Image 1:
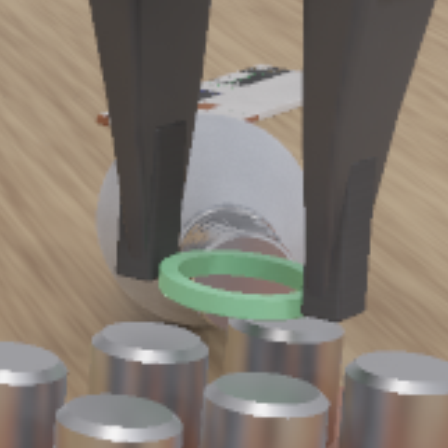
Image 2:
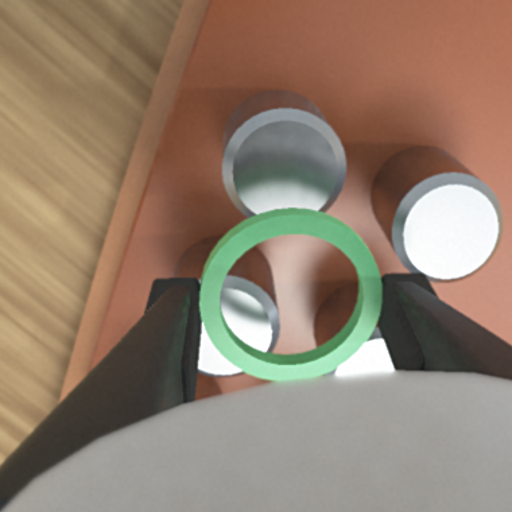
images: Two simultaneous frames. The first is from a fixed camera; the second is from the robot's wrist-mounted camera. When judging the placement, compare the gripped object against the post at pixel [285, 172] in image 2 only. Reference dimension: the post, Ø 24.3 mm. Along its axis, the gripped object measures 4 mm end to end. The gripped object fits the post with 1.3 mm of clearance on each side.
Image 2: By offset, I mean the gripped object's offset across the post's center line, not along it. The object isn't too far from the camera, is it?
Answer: Yes, it is.
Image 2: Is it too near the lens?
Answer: No
